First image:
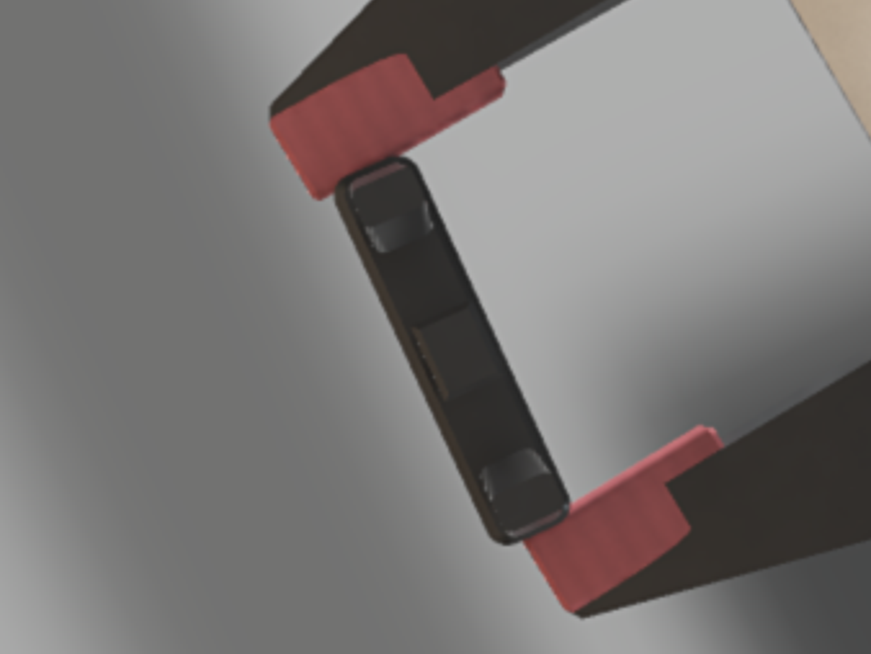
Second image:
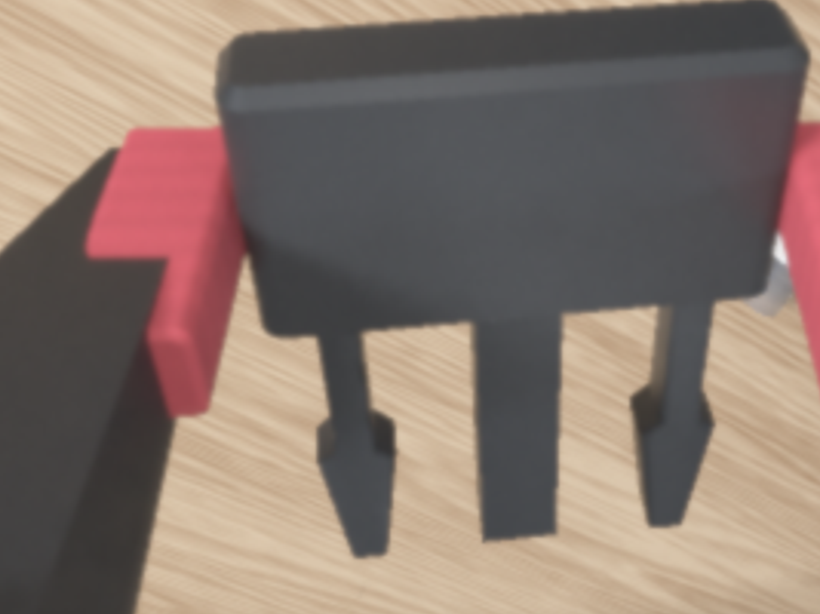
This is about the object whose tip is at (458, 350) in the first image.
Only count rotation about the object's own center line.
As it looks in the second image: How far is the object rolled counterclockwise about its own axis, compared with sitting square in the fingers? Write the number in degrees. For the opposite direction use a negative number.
6.5
